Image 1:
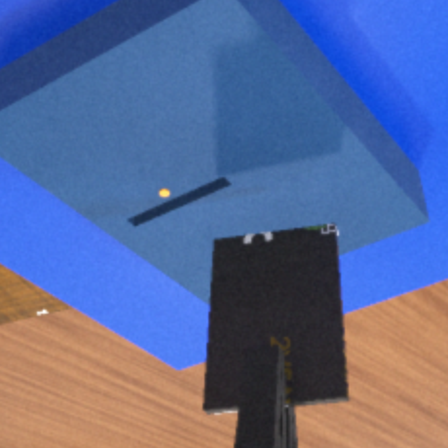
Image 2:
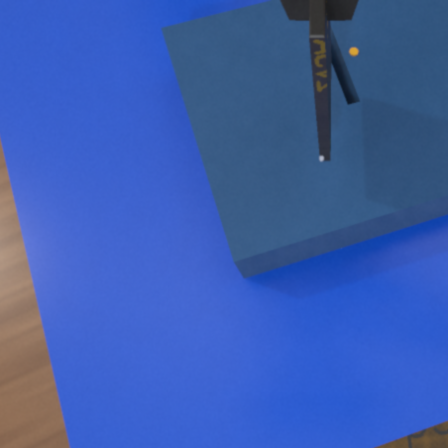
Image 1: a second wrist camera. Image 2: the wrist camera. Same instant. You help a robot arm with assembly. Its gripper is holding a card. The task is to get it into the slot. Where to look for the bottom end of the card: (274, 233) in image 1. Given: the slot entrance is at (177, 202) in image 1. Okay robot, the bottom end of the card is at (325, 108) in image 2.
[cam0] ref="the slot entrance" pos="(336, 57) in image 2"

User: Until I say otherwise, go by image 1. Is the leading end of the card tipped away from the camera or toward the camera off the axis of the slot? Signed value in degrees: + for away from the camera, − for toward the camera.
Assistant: -3
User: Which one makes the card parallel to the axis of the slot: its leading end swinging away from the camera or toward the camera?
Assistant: Away
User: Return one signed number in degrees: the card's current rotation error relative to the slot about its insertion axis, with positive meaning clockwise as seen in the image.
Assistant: 19
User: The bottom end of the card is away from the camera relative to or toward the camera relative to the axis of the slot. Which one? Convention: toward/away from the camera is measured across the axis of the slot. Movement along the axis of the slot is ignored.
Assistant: Toward
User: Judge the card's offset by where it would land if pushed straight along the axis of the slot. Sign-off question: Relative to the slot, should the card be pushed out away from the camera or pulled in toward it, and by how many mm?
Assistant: Out away from the camera, 3.6 mm
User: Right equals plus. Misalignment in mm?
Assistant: 19.4 mm
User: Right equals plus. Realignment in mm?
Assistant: -19.4 mm
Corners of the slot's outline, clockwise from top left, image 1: (126, 219), (223, 176), (232, 184), (135, 226)
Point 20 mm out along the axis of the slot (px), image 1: (170, 291)
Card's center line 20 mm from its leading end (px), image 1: (275, 334)
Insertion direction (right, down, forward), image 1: [-0.02, -0.67, 0.74]
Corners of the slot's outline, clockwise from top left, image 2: (313, 14), (325, 11), (360, 101), (347, 105)
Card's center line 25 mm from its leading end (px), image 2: (320, 5)
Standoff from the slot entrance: 9.6 mm
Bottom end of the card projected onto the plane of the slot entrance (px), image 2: (325, 133)
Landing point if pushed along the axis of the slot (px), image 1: (273, 193)
